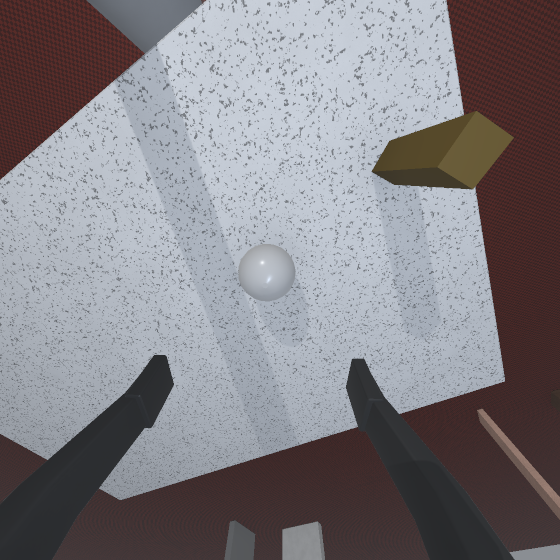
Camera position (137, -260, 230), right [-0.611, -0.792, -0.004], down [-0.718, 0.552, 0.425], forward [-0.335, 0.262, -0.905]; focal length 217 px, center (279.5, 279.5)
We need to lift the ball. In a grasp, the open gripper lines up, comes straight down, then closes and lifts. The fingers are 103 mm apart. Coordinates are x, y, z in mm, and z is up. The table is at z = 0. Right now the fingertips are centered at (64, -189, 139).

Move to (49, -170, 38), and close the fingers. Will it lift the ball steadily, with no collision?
No

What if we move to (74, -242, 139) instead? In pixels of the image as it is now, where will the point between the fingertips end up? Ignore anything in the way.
(327, 312)

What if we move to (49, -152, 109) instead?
(238, 373)

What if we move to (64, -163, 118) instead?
(233, 364)

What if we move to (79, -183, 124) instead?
(240, 342)
